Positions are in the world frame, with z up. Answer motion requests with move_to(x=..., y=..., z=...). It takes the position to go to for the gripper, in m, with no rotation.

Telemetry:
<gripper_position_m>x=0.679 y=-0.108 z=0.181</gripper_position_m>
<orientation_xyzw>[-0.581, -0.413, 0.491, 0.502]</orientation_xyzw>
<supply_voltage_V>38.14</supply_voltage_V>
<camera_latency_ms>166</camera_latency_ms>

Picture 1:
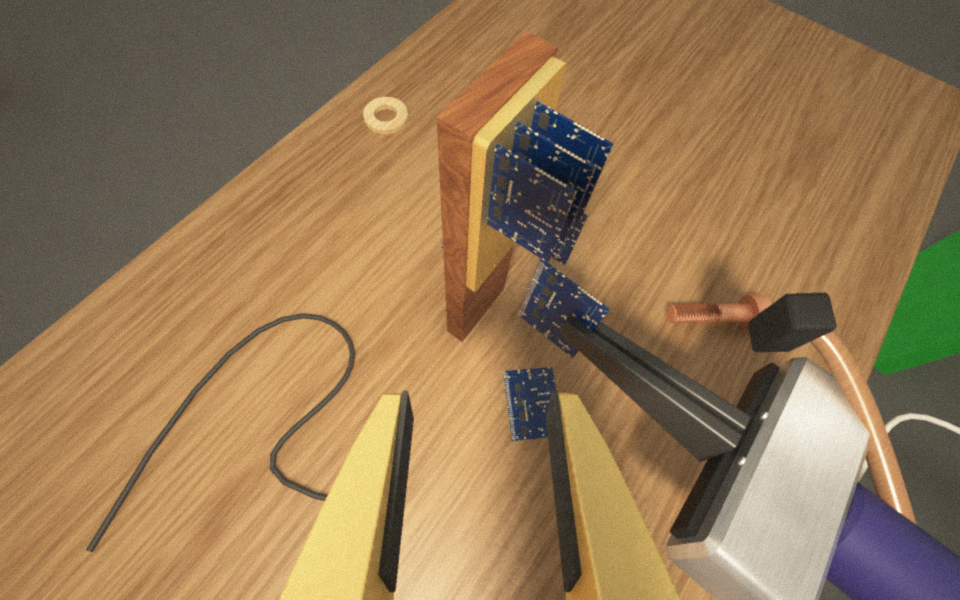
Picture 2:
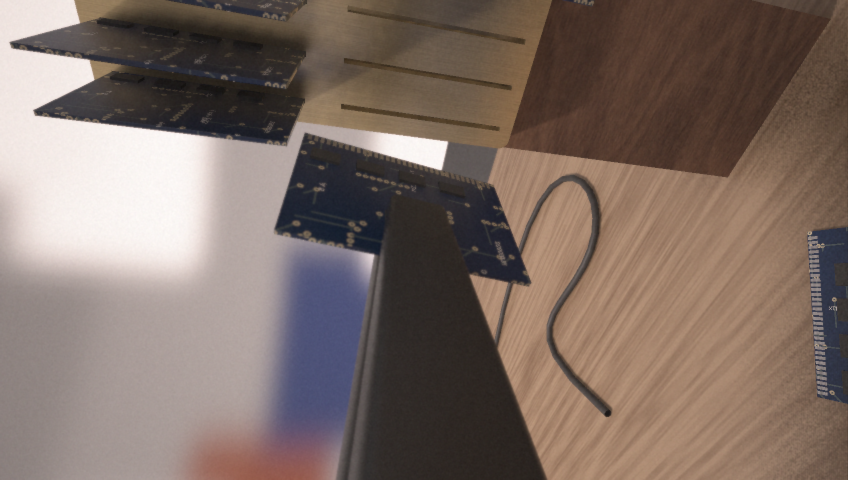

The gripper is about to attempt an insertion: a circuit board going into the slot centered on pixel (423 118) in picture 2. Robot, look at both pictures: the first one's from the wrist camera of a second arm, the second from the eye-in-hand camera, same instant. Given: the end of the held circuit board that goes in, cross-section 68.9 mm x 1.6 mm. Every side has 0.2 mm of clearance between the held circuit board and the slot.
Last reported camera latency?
166 ms
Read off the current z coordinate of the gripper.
0.181 m
